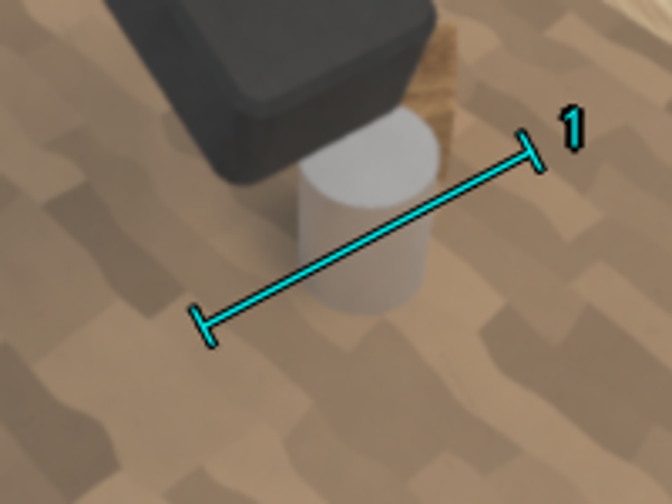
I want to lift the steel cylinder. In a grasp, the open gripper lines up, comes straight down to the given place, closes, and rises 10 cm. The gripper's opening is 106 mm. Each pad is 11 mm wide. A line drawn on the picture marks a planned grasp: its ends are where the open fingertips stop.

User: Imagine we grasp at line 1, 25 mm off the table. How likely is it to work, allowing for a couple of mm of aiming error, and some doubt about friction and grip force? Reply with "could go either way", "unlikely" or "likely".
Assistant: likely
